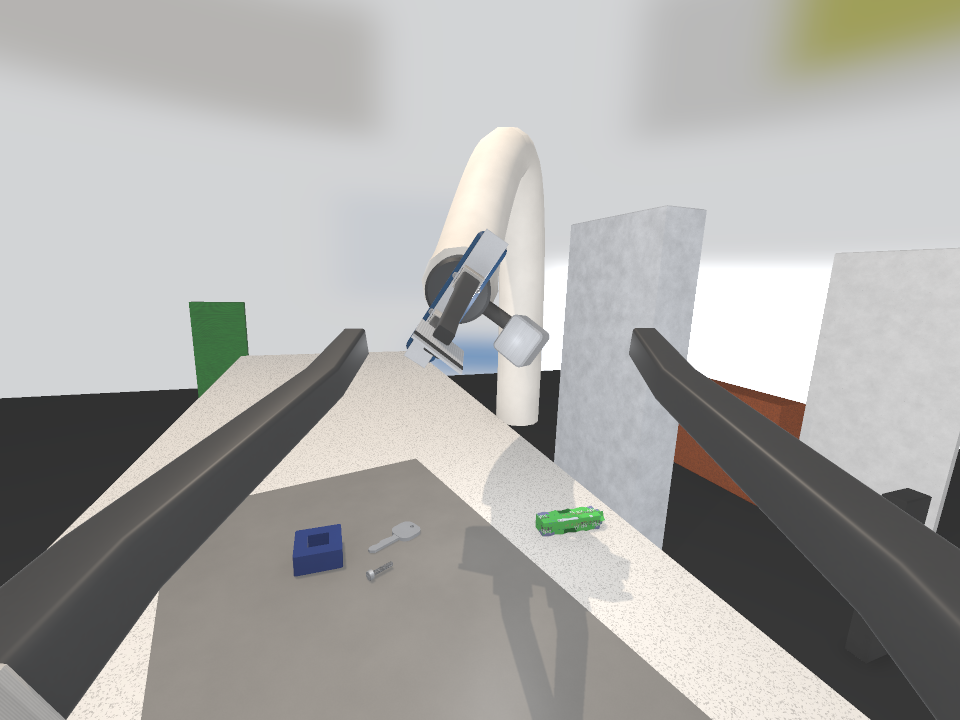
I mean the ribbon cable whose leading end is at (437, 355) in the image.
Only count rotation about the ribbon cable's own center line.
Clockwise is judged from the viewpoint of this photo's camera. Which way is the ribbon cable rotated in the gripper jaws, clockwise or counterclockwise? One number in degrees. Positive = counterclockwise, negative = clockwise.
-5
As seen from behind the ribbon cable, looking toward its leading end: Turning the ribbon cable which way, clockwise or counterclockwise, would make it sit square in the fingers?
clockwise
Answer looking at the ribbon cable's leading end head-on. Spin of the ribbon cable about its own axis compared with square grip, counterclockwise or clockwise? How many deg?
clockwise, 5°
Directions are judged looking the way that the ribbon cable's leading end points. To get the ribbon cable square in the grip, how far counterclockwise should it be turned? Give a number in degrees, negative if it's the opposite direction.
-5
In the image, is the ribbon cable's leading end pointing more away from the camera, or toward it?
toward
